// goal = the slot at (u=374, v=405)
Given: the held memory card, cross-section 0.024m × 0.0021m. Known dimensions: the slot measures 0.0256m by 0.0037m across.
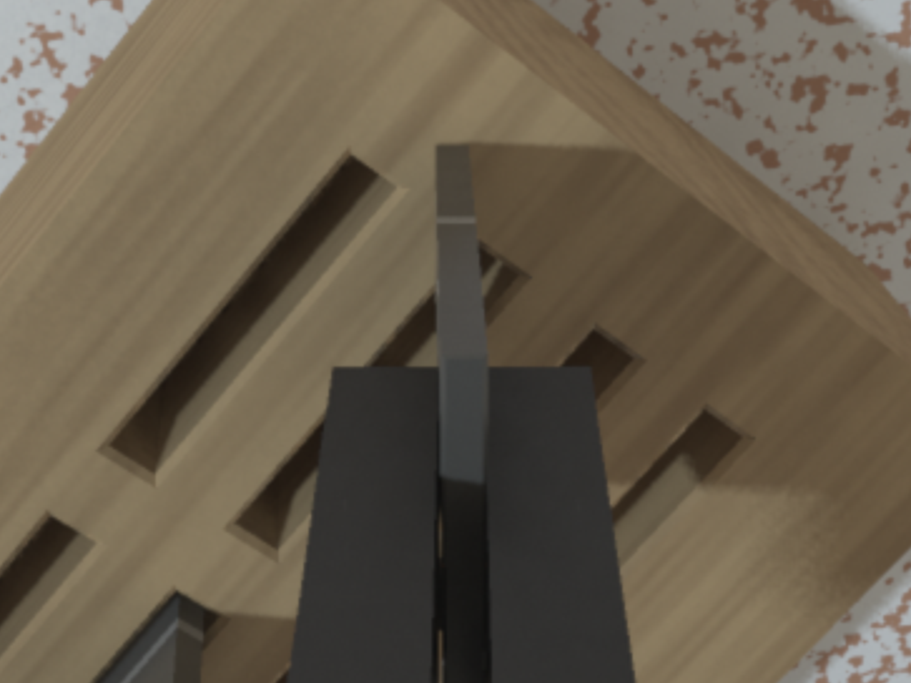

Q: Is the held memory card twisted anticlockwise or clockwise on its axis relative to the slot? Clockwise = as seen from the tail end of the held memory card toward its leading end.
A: Anticlockwise

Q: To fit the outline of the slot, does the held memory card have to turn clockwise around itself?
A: Yes

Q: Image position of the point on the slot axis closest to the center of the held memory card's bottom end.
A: (375, 412)

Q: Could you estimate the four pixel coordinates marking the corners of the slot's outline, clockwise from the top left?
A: (476, 246), (520, 278), (278, 555), (233, 527)

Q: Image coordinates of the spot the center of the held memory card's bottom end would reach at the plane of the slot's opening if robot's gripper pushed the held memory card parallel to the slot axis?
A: (450, 315)

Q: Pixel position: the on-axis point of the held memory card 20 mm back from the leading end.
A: (459, 470)

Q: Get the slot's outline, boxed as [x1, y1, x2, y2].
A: [233, 246, 520, 555]

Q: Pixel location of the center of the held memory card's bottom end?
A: (452, 321)

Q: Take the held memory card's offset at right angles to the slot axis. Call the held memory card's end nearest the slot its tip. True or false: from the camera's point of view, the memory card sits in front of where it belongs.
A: True

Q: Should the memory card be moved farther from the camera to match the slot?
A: Yes

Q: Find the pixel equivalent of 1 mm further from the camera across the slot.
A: 13.4

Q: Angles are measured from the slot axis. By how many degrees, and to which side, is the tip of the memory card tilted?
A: 5° to the right

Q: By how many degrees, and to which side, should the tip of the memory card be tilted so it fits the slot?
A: 5° to the left

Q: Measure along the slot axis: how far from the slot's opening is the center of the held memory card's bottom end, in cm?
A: 0.09 cm

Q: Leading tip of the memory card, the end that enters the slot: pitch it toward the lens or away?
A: Toward the lens

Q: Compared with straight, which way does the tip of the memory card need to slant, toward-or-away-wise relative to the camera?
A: Toward the camera

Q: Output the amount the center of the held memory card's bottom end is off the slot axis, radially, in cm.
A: 0.81
